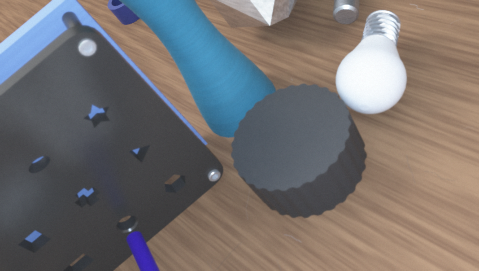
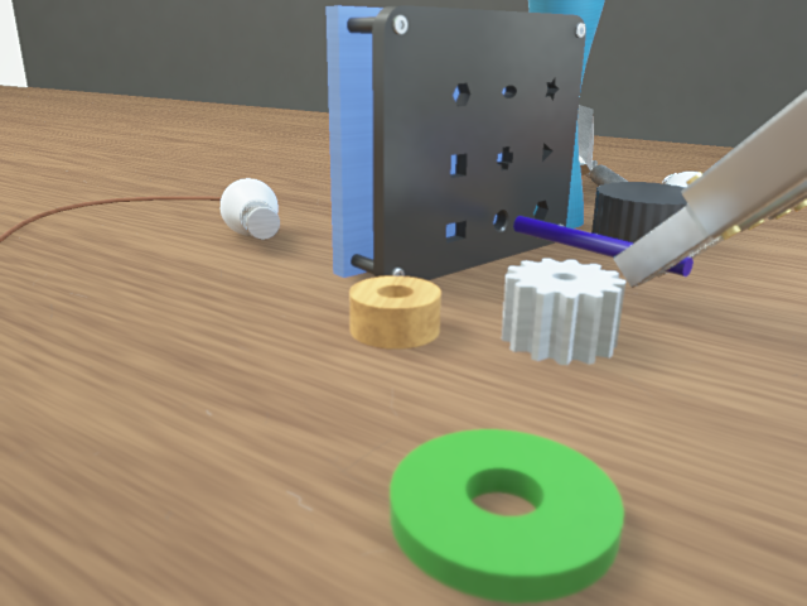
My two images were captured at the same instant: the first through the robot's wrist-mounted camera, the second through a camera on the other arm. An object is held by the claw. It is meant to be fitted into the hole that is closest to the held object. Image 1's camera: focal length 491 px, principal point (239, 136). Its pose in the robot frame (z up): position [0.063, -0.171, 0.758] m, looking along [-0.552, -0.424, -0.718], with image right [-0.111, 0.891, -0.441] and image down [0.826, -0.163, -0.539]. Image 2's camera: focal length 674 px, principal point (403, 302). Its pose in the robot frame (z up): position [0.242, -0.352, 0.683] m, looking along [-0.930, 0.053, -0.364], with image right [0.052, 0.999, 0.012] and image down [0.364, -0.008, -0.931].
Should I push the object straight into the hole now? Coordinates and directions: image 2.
Yes. It's lined up and straight, so slide it straight in.
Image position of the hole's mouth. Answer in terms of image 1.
(127, 224)
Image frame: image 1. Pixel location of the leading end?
(134, 237)
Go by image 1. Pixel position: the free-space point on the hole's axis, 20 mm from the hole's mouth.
(144, 260)
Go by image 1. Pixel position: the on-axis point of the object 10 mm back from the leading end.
(142, 255)
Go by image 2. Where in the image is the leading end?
(518, 224)
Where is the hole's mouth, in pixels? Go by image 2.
(501, 220)
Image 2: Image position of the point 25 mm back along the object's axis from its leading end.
(573, 238)
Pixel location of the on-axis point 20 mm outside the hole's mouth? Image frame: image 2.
(542, 231)
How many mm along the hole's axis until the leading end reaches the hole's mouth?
8.3 mm
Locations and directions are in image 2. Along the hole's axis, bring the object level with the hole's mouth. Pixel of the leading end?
(502, 219)
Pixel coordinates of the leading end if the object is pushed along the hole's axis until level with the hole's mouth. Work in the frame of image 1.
(127, 223)
